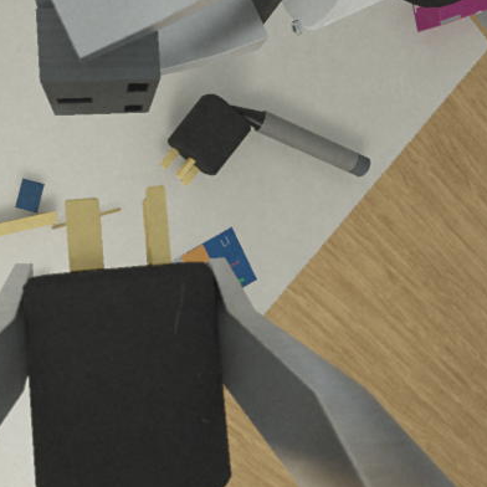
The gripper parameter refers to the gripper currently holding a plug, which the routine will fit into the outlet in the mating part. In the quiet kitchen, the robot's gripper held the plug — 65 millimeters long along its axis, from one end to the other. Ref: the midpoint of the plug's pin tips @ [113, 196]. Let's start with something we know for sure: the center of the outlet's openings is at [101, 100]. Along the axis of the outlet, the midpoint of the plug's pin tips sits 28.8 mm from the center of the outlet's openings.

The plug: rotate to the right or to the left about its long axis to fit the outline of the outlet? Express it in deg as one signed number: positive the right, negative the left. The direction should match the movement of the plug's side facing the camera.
2
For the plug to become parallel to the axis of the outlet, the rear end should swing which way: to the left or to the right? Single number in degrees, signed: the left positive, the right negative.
1
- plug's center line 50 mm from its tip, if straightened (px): [125, 404]
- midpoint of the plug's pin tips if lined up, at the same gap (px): [107, 201]
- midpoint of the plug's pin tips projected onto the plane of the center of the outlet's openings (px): [106, 79]
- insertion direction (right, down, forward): [-0.06, -1.00, 0.03]
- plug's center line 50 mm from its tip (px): [129, 407]
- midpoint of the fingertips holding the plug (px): [122, 294]
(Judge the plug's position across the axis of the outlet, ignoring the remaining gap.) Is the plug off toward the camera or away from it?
toward
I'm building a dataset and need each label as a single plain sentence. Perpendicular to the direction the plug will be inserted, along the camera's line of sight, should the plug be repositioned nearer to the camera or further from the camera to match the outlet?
It should be repositioned further from the camera.
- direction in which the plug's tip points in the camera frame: [-0.09, -0.99, 0.08]
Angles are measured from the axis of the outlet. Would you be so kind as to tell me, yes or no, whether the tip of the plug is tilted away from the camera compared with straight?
Yes
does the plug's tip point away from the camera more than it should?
yes
